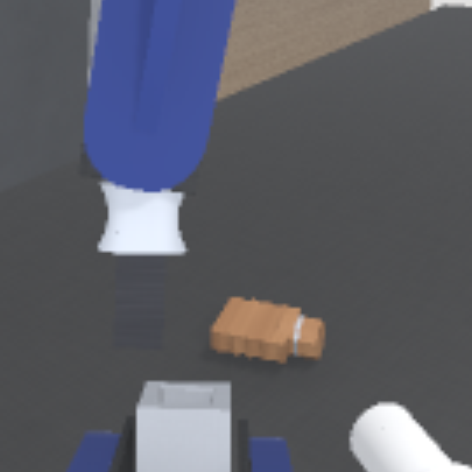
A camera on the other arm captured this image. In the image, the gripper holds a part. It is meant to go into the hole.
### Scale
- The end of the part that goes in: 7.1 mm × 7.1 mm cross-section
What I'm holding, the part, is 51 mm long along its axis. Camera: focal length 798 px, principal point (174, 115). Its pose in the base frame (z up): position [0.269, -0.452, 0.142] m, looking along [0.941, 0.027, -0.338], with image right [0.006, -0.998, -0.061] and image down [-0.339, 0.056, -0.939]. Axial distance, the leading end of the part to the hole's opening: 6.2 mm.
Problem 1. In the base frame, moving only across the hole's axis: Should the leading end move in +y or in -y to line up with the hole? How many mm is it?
-y, 7.1 mm

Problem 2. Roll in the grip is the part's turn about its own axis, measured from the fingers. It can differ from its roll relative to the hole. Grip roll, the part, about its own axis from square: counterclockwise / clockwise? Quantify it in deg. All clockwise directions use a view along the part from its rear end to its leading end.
Can't tell exactly from this view: somewhere between 14° clockwise and 21° counterclockwise. A closer look or another angle would help.

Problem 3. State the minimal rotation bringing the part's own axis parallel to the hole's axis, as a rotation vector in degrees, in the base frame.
[-1, 1, 1]

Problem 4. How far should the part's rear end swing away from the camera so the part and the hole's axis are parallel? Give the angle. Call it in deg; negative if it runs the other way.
1

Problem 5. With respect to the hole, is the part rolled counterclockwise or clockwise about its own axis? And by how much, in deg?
Hard to tell from this view: somewhere between 8° clockwise and 27° counterclockwise. A closer look or another angle would help.

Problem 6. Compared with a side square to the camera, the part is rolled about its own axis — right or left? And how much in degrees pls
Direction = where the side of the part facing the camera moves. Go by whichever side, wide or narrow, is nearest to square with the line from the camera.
Can't tell exactly from this view: somewhere between 9° left and 25° right. I'd look again from closer, or from another side.

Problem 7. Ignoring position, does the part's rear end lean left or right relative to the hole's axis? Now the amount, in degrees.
right, 2°

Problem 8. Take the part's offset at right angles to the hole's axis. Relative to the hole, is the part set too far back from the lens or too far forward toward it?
Too far back from the lens, 4.8 mm.

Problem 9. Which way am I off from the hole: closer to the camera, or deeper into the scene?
Deeper into the scene.

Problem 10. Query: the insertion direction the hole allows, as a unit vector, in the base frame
[-0.39, 0.06, -0.92]

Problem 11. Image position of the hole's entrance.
(186, 394)

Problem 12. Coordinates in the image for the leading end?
(138, 342)

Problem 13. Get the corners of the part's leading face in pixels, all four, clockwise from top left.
(115, 335), (162, 337), (162, 349), (113, 348)

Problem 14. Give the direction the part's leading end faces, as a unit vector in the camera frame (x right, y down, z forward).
[-0.03, 1.00, -0.02]

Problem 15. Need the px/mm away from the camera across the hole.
2.1

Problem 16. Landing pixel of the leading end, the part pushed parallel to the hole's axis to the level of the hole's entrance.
(138, 385)
